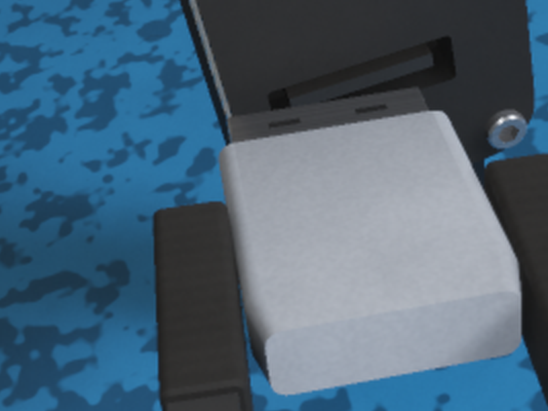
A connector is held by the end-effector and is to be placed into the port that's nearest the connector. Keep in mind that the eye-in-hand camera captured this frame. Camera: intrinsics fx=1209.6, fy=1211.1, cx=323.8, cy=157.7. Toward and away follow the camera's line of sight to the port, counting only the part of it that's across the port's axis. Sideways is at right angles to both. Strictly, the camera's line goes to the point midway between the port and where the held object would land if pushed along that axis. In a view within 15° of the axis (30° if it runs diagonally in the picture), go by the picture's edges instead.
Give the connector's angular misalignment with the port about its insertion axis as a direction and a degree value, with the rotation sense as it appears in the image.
clockwise 7 deg
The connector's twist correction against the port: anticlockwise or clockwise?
The twist correction is anticlockwise.
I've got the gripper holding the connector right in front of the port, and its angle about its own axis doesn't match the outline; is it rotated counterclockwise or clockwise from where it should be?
It's rotated 7° clockwise from where it should be.
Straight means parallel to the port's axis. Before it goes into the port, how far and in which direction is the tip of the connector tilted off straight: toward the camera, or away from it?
8° away from the camera
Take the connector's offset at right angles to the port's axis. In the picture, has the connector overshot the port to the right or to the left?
It has overshot to the left.
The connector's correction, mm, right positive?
7 mm
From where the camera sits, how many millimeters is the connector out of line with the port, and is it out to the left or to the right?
7 mm, to the left
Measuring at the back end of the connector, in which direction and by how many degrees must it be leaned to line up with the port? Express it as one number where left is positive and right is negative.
-3°
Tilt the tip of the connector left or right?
Left
